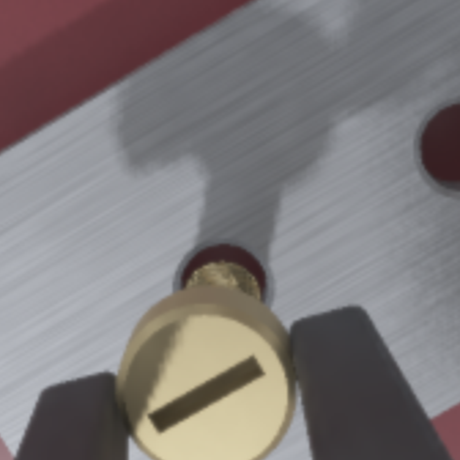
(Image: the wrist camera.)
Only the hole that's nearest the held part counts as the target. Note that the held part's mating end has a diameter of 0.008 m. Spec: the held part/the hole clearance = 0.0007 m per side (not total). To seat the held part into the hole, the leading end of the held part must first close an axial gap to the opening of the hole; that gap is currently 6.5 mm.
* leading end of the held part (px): (223, 298)
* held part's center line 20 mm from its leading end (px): (214, 348)
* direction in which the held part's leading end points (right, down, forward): [0.02, -0.24, 0.97]
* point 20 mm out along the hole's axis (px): (224, 333)
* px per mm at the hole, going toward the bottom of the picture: 9.3
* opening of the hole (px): (223, 288)
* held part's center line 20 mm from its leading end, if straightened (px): (223, 346)
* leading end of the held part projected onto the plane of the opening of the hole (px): (223, 285)
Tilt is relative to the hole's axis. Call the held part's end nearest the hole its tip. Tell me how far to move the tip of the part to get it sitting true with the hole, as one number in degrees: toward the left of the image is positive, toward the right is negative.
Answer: 2.4°
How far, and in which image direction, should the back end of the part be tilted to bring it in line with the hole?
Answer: 2.4° to the right
